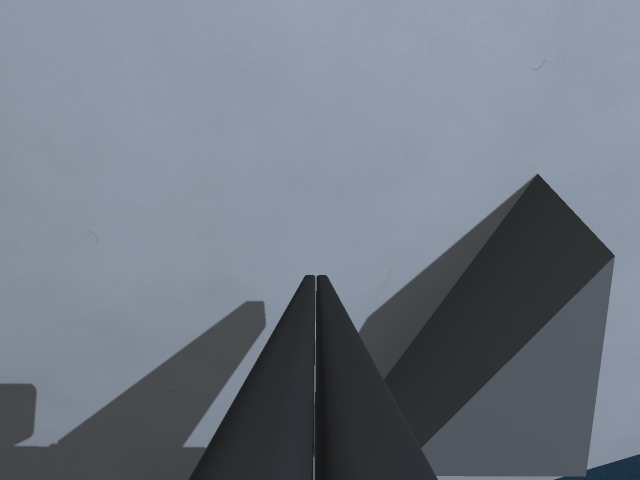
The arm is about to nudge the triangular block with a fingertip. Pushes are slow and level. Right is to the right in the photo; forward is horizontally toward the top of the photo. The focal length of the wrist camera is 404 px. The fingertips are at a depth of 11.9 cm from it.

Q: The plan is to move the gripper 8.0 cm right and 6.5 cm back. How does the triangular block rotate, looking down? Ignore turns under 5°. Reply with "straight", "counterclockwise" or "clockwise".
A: counterclockwise

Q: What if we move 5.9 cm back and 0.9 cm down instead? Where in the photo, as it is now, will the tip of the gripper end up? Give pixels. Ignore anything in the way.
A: (316, 382)

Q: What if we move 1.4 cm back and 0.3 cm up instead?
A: (316, 331)

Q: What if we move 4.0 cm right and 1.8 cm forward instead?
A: (464, 239)
